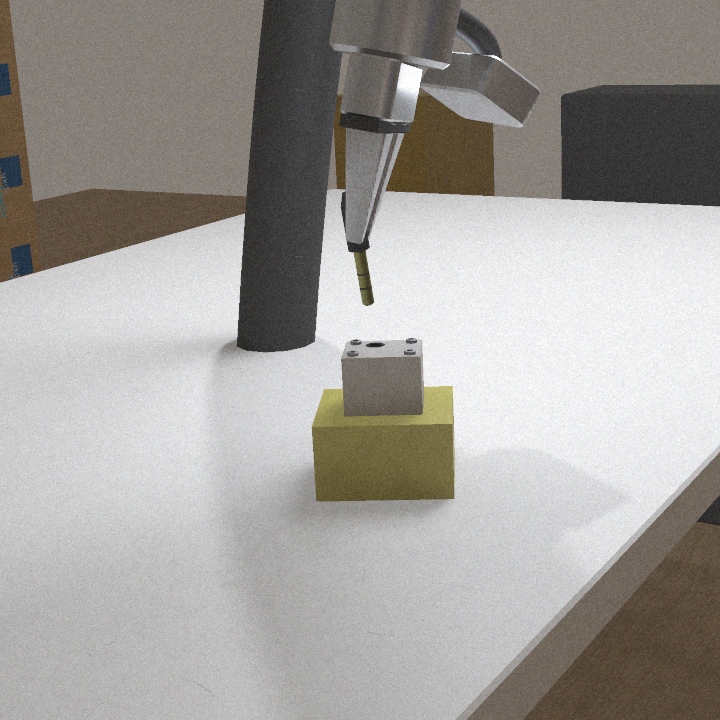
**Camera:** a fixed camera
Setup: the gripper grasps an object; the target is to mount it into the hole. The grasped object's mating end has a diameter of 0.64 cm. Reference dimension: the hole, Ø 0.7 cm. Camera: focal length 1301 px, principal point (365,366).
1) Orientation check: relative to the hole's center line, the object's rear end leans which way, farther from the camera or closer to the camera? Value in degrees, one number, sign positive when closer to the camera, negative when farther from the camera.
4.5
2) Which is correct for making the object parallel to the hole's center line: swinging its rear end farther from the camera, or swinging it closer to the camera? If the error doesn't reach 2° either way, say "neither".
farther
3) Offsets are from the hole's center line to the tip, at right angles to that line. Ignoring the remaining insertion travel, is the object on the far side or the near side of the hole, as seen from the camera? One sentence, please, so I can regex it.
It is on the near side.
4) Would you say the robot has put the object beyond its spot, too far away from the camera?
No
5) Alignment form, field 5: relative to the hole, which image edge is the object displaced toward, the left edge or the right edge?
Left edge
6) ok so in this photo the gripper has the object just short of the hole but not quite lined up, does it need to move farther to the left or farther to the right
farther to the right
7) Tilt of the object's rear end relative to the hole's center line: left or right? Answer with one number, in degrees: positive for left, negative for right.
6.7
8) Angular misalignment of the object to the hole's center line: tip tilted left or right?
right
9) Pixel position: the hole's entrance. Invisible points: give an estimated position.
(375,345)
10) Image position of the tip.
(368,304)
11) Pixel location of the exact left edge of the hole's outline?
(368,345)
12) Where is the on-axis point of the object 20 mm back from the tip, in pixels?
(362,267)
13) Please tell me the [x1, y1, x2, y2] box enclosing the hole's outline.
[368, 343, 381, 346]
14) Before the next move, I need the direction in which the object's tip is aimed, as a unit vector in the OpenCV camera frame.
[0.16, 0.92, 0.35]
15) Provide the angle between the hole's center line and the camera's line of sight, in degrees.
74.6
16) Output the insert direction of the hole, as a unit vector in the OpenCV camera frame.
[0.05, 0.96, 0.28]
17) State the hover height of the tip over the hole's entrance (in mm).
23.3
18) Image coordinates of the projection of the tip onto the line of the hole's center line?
(373,301)
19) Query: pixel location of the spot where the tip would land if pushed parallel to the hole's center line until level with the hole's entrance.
(370,347)
